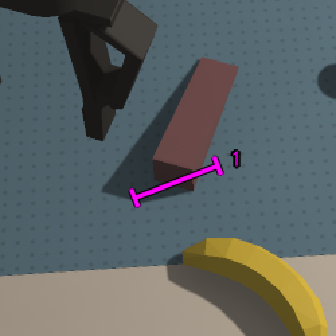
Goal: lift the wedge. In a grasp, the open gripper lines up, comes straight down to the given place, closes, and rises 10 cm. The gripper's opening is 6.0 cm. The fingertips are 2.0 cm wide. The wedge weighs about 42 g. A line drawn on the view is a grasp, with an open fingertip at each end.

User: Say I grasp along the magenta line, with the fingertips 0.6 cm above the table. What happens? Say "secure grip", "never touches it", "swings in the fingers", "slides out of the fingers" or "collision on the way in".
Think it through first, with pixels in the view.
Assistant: Open fingertips: [134, 198] and [217, 165]
Way in: clear.
The fingers overlap it by 2.2 cm from their tips.
They meet a corner or a slope.
That's too steep for friction to hold.
Answer: slides out of the fingers
